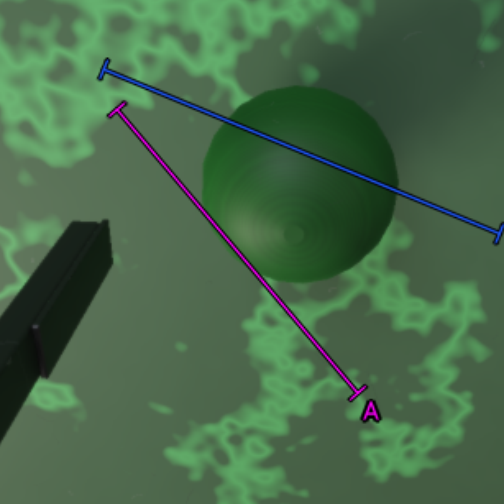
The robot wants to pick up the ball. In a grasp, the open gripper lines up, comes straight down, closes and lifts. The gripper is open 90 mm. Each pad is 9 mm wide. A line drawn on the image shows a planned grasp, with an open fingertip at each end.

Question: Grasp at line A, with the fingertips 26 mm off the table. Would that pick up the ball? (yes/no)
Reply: no
